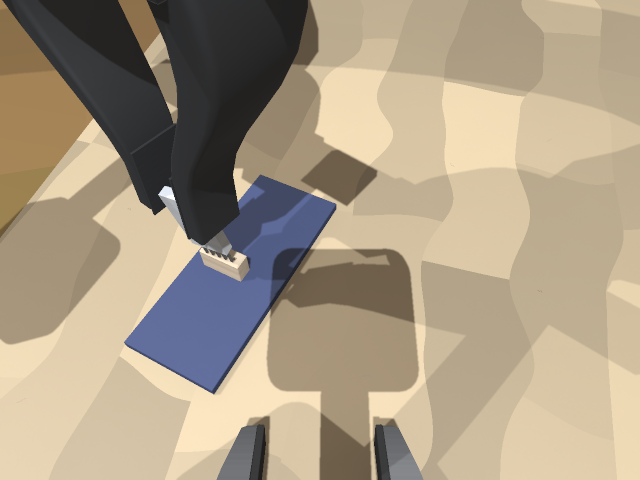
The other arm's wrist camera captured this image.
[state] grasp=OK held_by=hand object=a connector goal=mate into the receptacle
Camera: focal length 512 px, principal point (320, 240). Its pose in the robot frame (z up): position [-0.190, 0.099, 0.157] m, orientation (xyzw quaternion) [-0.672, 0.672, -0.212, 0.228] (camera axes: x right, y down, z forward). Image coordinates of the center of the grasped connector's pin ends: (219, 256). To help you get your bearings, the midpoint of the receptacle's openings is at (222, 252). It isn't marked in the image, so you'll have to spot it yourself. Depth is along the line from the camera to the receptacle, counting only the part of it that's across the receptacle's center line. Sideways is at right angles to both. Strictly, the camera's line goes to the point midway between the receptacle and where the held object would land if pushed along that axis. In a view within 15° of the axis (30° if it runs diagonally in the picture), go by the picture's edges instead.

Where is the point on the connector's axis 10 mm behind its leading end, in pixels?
(210, 241)

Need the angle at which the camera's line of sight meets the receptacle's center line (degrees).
37 deg

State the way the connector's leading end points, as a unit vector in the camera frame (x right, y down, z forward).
[0.15, 0.51, 0.84]

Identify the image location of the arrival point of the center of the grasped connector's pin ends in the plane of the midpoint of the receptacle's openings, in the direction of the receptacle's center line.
(220, 257)

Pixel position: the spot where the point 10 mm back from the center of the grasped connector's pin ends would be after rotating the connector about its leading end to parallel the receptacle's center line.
(214, 239)

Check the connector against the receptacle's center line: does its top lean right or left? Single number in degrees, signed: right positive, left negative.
-9

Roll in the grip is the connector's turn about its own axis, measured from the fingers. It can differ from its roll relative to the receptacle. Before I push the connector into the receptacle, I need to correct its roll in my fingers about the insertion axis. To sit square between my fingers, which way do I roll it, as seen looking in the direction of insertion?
Clockwise

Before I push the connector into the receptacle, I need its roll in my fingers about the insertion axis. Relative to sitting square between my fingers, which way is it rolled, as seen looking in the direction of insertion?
Counterclockwise

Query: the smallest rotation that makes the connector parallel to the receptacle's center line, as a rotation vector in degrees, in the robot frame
[7, 5, 0]

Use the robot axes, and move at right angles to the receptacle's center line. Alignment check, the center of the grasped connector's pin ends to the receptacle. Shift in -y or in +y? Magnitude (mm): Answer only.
-y, 1 mm

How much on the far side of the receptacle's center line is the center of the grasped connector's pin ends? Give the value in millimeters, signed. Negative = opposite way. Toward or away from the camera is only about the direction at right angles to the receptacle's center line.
-2

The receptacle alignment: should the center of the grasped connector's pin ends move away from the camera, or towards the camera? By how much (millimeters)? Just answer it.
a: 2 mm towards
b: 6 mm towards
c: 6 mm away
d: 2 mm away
d
